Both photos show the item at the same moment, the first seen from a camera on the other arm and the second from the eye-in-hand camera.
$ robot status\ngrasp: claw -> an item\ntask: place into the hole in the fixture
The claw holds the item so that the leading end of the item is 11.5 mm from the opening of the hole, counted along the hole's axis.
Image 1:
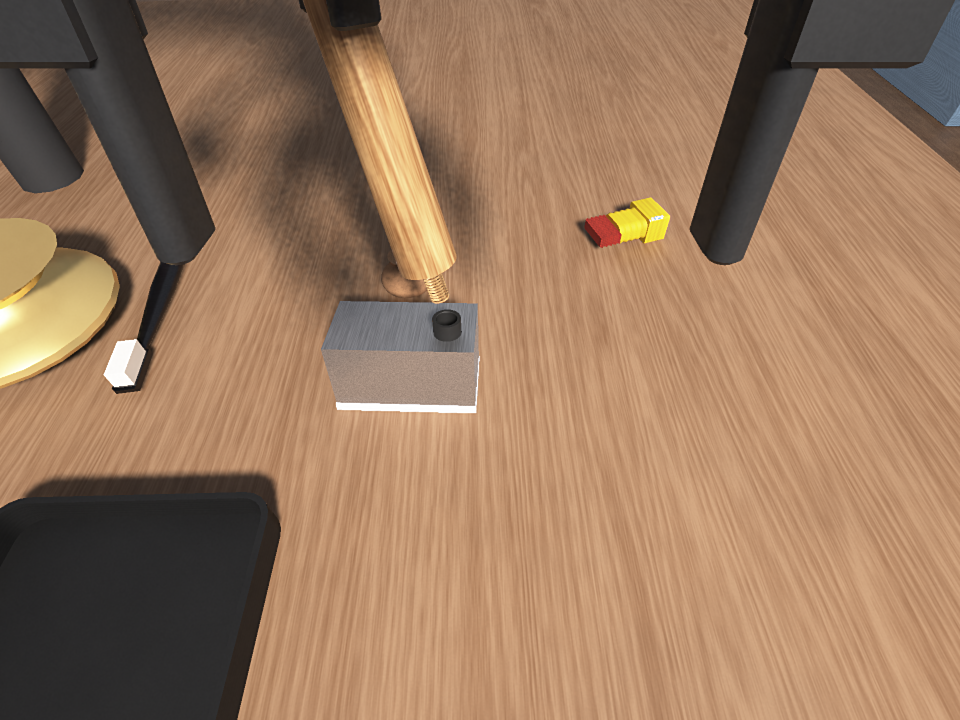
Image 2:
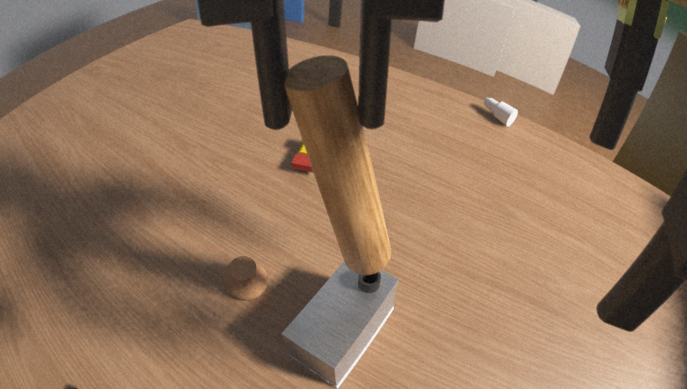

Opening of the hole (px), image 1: (446, 318)
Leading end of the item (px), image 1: (440, 298)
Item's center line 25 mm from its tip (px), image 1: (421, 243)
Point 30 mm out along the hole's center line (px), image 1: (442, 257)
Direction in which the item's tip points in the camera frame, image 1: [0.24, 0.75, 0.61]
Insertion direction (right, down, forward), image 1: [0.01, 0.73, 0.69]
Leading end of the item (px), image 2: (371, 267)
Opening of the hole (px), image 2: (369, 276)
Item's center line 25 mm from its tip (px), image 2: (364, 244)
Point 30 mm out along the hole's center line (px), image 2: (372, 241)
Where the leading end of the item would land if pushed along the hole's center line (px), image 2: (370, 279)
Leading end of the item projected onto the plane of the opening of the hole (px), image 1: (442, 320)
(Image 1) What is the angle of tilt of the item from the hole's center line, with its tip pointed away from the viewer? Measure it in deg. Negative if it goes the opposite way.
-5
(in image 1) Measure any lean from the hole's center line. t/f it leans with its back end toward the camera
false
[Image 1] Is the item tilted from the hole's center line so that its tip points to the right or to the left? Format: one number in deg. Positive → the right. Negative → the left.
13
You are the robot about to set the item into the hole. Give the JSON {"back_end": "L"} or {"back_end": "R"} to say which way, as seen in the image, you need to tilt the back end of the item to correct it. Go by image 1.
{"back_end": "R"}
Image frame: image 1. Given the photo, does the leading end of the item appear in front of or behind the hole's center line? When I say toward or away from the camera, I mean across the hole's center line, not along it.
In front
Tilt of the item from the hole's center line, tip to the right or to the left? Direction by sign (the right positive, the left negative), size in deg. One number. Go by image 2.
9
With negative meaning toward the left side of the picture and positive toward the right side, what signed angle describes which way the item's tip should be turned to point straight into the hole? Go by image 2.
-9°
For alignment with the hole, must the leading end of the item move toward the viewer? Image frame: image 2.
No
